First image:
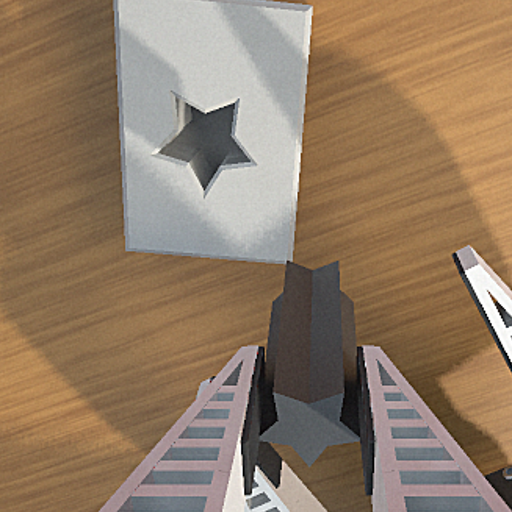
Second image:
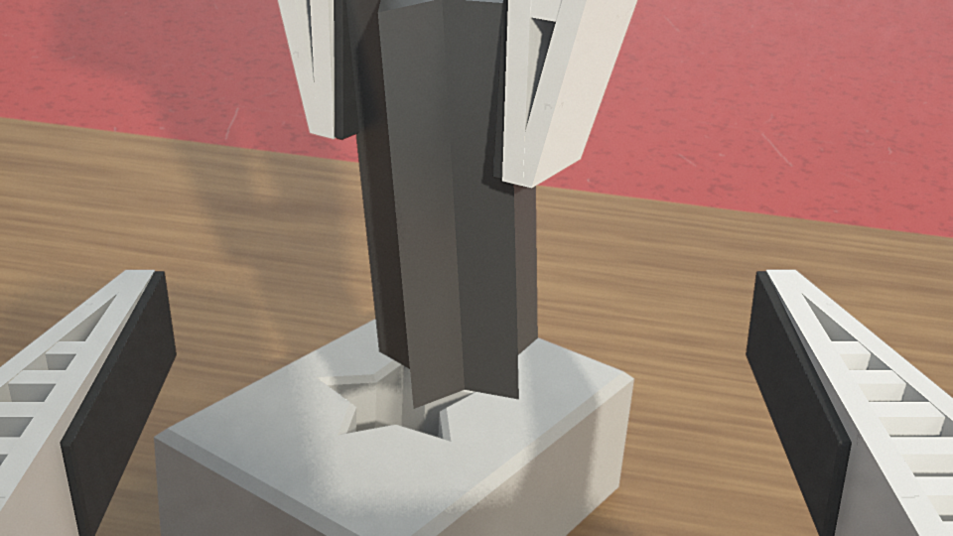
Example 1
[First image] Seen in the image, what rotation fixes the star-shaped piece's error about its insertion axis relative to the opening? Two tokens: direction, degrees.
clockwise 5
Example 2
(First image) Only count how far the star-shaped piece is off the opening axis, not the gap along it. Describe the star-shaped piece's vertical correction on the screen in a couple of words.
Move it up
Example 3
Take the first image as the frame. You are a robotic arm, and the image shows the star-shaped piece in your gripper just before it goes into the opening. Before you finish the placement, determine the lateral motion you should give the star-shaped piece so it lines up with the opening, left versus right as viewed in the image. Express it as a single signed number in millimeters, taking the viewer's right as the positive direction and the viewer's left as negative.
-26.7 mm
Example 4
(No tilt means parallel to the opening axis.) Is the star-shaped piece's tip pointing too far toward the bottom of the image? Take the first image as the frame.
No
